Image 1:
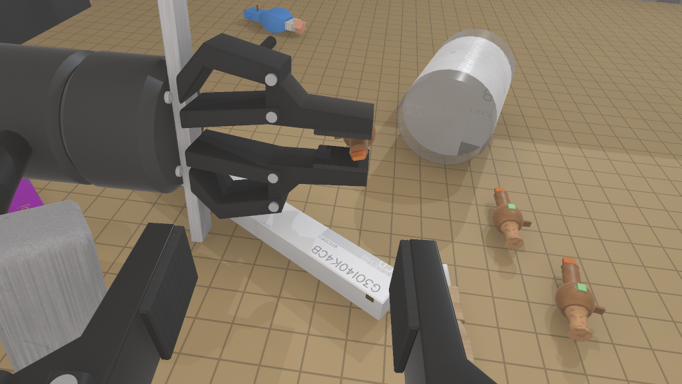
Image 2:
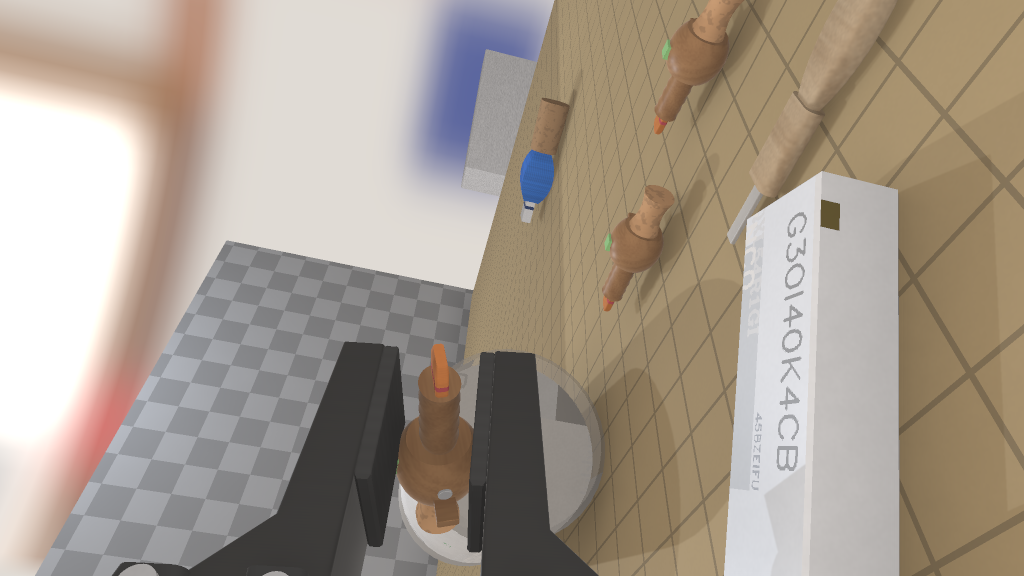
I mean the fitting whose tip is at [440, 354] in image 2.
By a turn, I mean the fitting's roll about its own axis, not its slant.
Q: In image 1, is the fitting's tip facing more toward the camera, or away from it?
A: toward
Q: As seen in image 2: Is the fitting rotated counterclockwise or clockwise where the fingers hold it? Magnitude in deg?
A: 14.4° counterclockwise
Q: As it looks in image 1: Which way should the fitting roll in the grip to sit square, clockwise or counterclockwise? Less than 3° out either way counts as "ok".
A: clockwise
